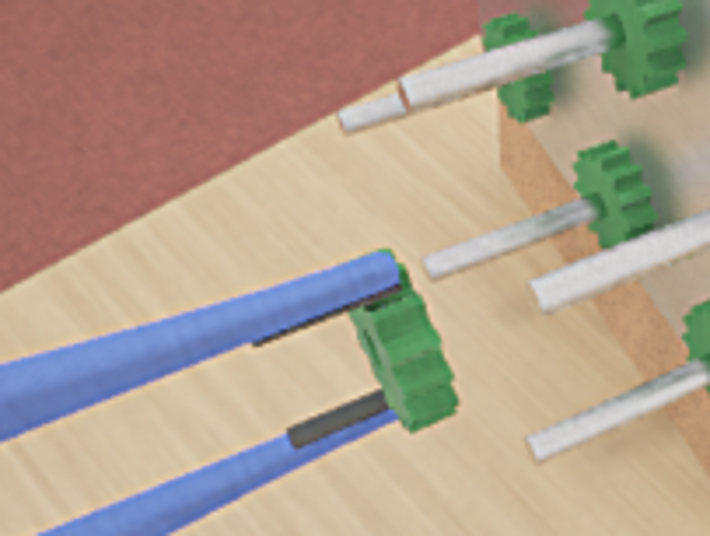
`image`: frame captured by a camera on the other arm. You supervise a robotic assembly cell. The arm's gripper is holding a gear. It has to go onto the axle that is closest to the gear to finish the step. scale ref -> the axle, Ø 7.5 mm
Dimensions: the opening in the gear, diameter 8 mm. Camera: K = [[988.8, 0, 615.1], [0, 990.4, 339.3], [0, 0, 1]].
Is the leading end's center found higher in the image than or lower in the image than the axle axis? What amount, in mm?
Higher, 2.5 mm
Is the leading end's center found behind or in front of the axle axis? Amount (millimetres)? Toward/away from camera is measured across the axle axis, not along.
Hard to tell from this view: somewhere between 2.0 mm in front and 9.0 mm behind. A closer look or another angle would help.
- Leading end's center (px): [420, 331]
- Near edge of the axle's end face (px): [538, 298]
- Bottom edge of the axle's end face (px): [540, 319]
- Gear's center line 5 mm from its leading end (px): [394, 341]
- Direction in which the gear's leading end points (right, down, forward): [0.86, -0.39, 0.34]
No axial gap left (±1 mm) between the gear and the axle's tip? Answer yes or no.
No
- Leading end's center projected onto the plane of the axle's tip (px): [526, 288]
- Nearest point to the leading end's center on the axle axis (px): [427, 343]
